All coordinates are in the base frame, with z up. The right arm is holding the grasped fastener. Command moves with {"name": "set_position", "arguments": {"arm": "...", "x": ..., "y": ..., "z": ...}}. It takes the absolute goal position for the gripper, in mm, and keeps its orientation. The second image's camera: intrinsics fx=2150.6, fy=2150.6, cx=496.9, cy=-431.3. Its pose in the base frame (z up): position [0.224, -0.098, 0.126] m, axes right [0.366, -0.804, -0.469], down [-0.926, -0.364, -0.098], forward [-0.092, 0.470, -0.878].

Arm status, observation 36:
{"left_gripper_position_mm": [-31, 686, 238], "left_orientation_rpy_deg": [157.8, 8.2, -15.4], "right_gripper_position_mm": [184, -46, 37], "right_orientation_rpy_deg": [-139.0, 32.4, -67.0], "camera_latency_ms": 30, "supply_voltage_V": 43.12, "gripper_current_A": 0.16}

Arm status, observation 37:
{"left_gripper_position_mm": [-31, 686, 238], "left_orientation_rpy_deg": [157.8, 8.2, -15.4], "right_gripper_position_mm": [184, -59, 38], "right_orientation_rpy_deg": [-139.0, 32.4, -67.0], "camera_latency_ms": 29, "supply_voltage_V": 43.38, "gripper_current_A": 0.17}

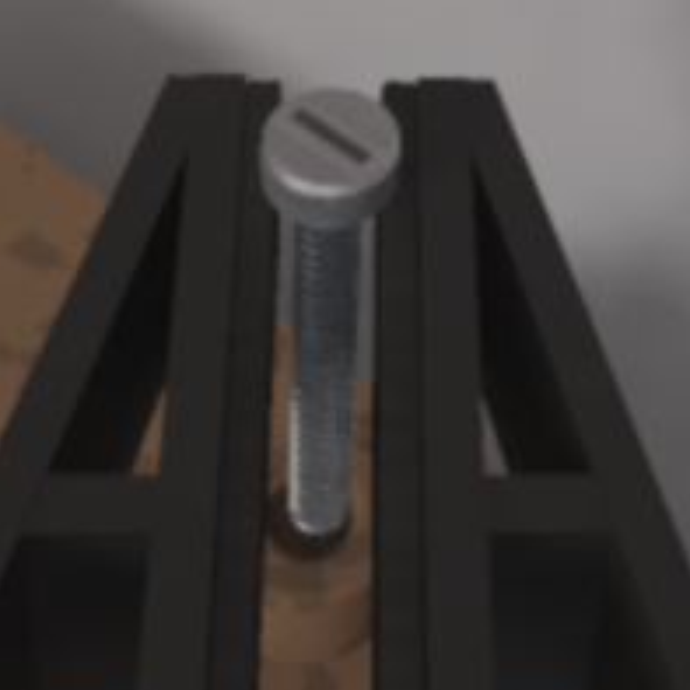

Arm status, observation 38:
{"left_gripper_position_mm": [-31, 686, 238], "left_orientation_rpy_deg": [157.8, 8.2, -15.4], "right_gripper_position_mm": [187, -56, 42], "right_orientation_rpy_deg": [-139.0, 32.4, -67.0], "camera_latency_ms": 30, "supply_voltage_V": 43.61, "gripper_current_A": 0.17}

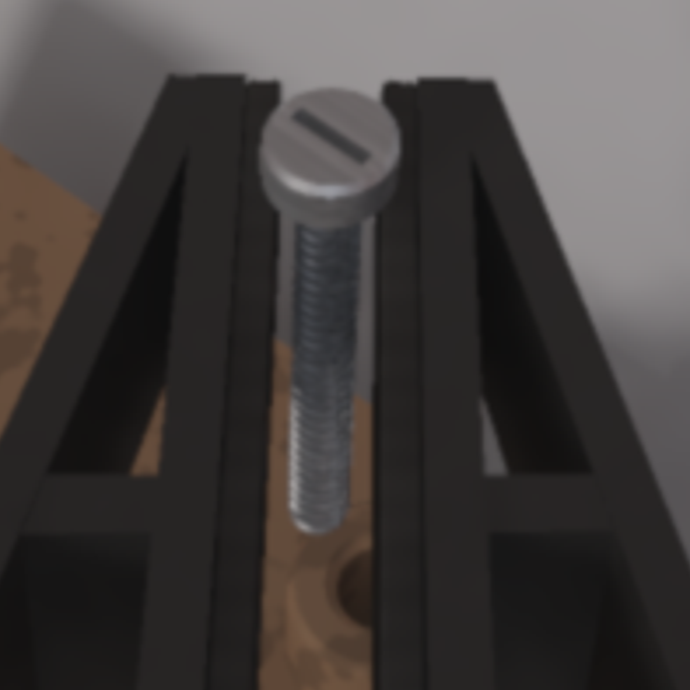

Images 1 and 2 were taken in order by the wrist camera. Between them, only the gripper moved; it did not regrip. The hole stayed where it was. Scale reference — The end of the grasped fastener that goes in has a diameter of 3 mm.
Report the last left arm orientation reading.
[157.8, 8.2, -15.4]
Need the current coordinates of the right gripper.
[187, -56, 42]
